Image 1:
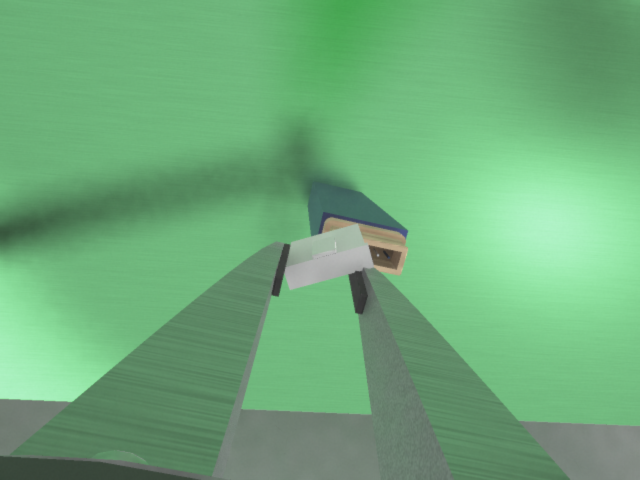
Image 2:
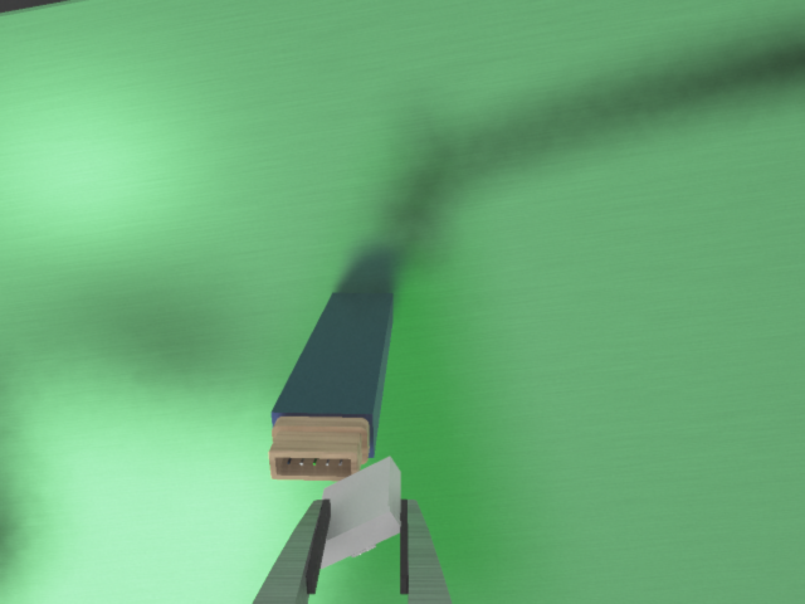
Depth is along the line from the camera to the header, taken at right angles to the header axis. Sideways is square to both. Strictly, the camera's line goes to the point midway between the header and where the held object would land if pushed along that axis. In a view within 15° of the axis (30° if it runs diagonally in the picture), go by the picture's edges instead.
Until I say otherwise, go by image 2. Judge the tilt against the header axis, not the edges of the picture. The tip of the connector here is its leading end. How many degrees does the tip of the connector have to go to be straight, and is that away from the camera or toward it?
4°, toward the camera
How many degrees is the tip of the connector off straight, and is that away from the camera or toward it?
4°, away from the camera
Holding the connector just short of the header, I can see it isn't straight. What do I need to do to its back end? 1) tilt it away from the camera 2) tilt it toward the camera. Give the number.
1
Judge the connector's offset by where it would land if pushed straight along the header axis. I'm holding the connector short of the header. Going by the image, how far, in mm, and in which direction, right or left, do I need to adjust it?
16.0 mm, left
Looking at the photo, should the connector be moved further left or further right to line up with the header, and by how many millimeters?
Further left, 16.0 mm
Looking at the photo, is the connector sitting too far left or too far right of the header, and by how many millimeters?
Too far right, 16.0 mm
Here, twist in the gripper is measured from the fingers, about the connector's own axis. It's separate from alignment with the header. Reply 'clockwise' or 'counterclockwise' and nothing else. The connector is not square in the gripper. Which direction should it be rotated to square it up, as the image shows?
clockwise
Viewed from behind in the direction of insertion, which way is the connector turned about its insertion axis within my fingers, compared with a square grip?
Anticlockwise
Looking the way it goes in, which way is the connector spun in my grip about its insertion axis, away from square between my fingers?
Counterclockwise
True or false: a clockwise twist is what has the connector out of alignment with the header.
False
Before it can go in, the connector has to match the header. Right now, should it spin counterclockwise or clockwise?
clockwise
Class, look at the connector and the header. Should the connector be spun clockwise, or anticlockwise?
clockwise
